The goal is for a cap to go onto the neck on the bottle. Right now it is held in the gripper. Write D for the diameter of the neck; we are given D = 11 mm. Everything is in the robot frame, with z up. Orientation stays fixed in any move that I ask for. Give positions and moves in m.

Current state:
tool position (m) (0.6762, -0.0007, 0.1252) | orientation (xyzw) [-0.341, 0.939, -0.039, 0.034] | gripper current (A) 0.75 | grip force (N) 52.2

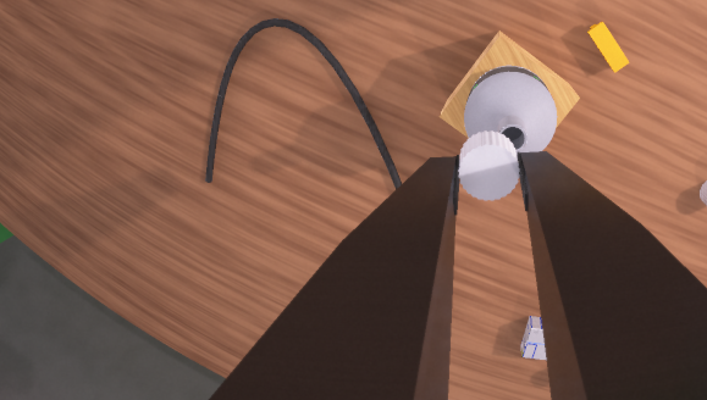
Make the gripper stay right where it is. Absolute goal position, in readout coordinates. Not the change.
(0.6762, -0.0007, 0.1252)
